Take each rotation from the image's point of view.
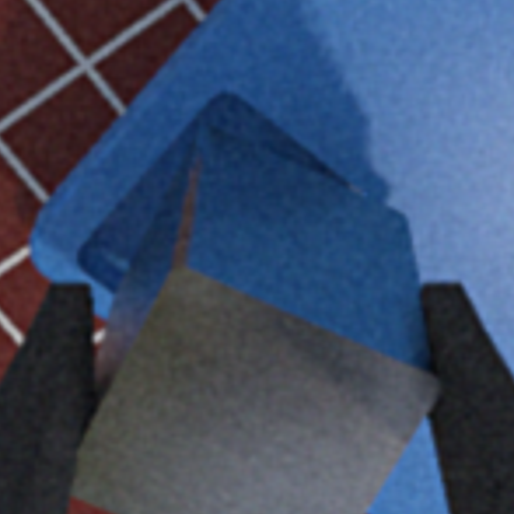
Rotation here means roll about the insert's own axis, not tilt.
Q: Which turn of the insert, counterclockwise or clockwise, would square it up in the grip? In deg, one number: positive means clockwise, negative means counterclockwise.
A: -25
